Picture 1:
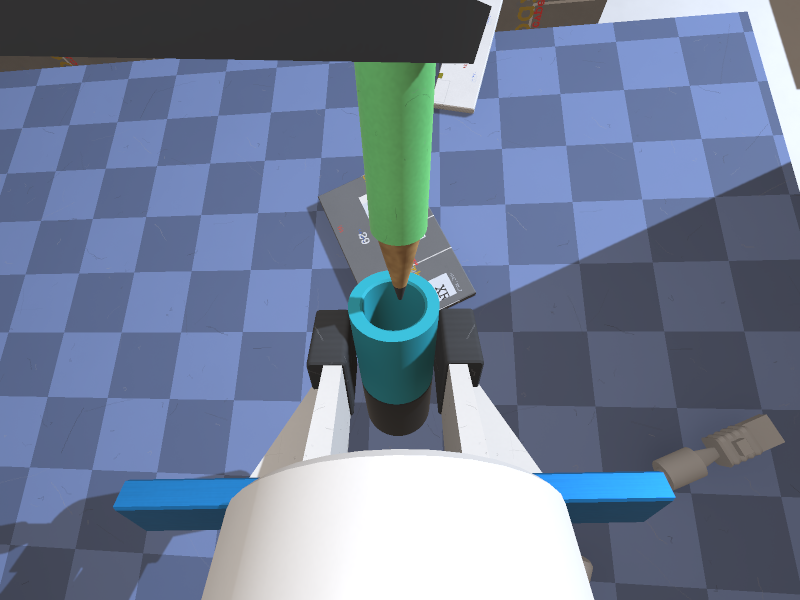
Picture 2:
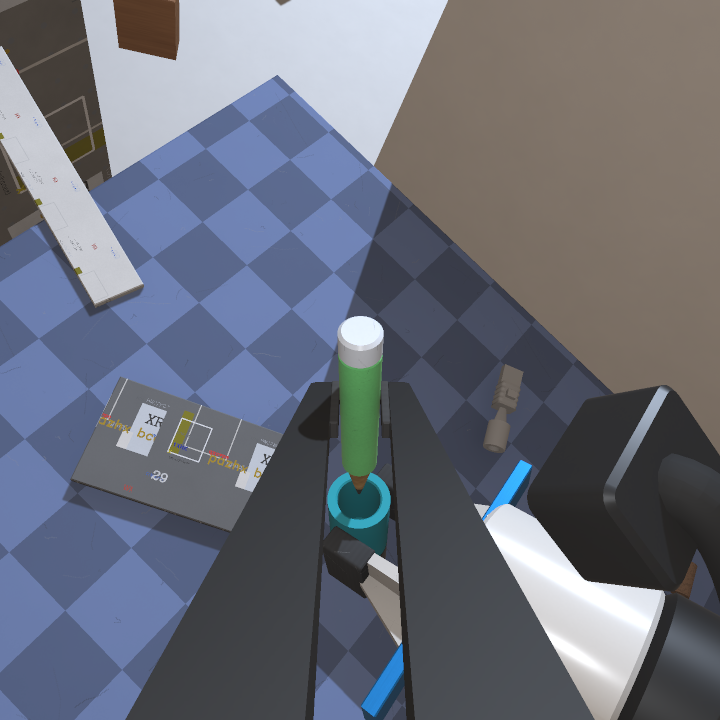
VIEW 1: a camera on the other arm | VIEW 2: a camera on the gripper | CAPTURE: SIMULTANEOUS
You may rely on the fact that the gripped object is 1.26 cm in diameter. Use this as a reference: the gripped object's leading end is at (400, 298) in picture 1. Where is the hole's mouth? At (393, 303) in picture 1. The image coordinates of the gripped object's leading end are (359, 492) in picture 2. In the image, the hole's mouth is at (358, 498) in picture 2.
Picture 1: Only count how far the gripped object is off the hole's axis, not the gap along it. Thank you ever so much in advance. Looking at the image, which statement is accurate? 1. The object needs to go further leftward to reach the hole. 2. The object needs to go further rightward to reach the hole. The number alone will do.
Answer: 1
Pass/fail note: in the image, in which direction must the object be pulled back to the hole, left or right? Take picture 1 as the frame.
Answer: Left
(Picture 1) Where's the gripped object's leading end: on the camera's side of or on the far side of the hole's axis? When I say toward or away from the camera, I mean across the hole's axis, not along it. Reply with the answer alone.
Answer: far side
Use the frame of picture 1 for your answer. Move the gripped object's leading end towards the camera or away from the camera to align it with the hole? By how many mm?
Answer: towards, 1.2 mm
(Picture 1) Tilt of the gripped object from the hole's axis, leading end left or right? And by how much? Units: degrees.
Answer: 0°
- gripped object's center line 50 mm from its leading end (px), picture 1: (396, 111)
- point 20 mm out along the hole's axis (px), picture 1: (391, 248)
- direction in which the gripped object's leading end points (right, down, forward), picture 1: [0.01, 0.63, 0.78]
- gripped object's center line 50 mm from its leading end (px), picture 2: (359, 422)
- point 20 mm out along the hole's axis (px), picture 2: (358, 473)
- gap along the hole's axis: 0.6 mm
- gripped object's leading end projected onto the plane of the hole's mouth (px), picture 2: (359, 493)
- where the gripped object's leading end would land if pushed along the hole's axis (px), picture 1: (400, 299)
